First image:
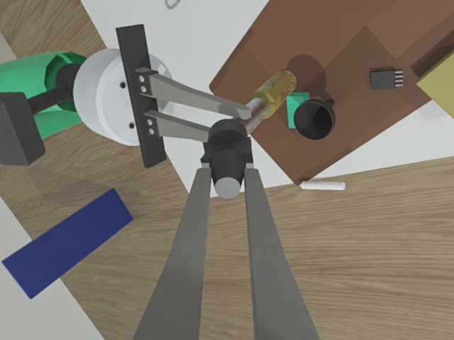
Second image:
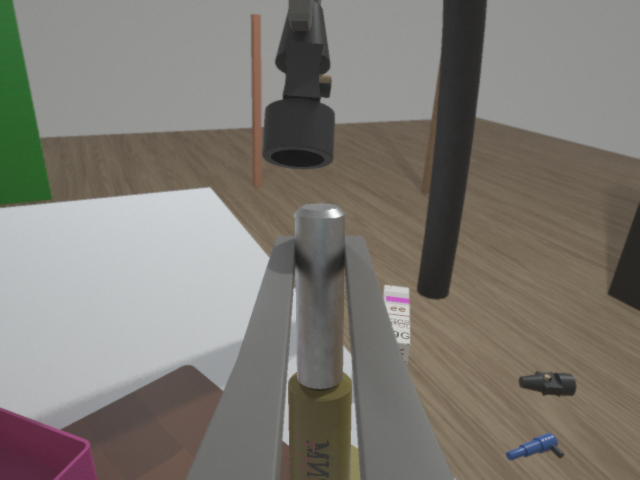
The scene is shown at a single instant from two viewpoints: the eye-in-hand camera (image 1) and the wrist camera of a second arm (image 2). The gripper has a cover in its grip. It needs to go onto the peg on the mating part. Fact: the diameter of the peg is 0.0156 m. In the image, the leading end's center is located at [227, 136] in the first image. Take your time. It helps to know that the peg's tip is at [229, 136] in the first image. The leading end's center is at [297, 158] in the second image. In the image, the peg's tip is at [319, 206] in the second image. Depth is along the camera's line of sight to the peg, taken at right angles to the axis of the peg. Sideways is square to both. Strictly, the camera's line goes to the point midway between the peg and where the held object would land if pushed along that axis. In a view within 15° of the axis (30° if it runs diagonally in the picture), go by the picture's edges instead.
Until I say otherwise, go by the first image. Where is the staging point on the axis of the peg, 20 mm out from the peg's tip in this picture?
[216, 150]

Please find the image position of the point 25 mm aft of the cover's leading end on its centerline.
[227, 159]

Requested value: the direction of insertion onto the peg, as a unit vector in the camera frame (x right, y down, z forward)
[0.40, -0.47, 0.79]

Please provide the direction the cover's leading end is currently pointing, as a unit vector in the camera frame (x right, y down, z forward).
[0.01, -0.53, 0.85]

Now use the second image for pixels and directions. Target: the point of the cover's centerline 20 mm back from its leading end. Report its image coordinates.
[301, 98]

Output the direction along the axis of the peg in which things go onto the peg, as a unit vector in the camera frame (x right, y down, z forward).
[0.00, 0.97, 0.25]

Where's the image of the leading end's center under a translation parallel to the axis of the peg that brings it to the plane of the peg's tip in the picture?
[298, 203]

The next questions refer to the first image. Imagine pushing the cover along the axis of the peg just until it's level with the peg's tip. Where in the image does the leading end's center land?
[237, 127]

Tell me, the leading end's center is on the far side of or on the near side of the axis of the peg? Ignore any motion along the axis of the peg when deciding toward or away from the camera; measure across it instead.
Near side

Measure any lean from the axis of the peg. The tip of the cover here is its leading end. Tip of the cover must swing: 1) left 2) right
2

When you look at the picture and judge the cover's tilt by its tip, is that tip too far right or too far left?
The tip is too far left.

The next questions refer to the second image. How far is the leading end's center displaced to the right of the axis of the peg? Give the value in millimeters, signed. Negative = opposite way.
-7

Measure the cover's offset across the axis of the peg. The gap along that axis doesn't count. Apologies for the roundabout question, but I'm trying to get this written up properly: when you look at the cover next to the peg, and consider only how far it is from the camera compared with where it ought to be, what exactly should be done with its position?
Move it closer to the camera
